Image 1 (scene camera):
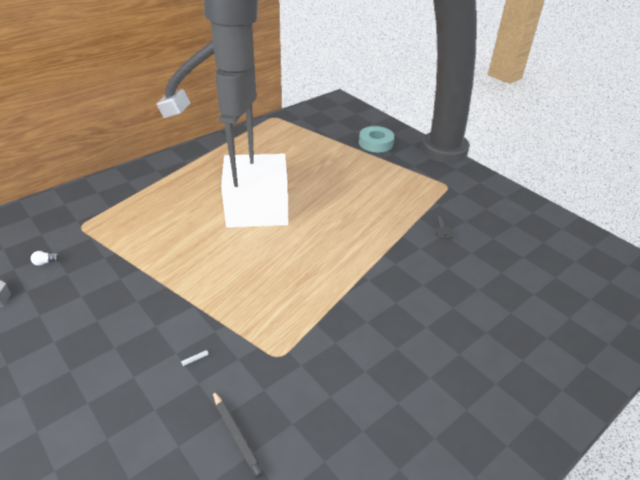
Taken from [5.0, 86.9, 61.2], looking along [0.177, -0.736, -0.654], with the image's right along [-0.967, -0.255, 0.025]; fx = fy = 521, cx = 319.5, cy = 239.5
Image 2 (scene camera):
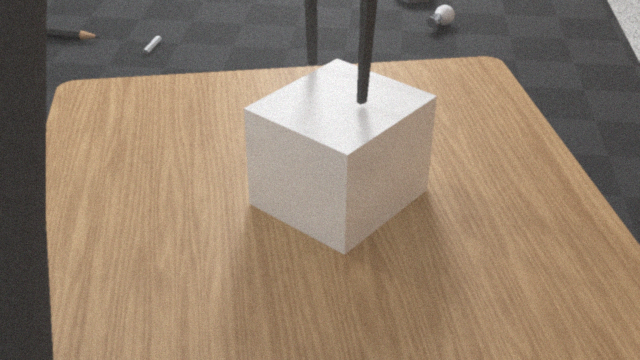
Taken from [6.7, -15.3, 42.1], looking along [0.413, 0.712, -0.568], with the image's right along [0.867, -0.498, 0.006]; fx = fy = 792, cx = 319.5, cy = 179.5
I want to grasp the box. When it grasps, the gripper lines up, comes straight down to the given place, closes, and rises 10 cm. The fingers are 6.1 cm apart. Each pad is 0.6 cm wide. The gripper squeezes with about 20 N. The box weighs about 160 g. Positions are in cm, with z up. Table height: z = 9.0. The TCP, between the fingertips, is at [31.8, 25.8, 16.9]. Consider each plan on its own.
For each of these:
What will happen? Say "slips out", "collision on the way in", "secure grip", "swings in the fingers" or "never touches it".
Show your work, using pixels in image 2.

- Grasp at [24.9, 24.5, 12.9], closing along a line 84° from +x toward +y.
Open fingertips: [240, 145] and [272, 192]
Their height above the table: 3.9 cm
Way in: clear.
The fingers overlap it by 3.7 cm from their tips.
They meet a corner or a slope.
That's too steep for friction to hold.
Answer: slips out

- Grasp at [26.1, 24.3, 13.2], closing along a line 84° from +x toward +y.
Open fingertips: [257, 139] and [291, 185]
Their height above the table: 4.2 cm
Way in: clear.
The fingers overlap it by 3.5 cm from their tips.
They meet a corner or a slope.
That's too steep for friction to hold.
Answer: slips out
